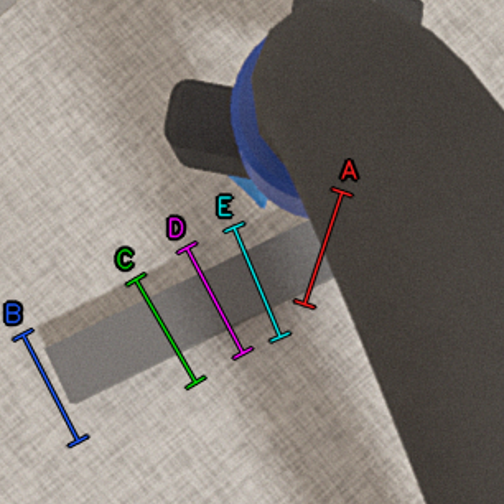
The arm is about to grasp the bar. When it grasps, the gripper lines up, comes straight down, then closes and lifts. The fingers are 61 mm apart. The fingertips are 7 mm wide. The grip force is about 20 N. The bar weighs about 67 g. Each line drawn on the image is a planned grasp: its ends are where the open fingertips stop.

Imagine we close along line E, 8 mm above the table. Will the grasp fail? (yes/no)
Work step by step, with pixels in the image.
Open fingertips: (234, 227) and (280, 336)
Way in: clear.
The fingers overlap it by 8 mm from their tips.
Width at the pads: 30 mm
Once gripped, the pads press on it head-on.
Weight: about 67 g
Center of mass: (200, 308), 32 mm horizontally from the middle of where it's gripped
The pads can hold that.
Answer: no
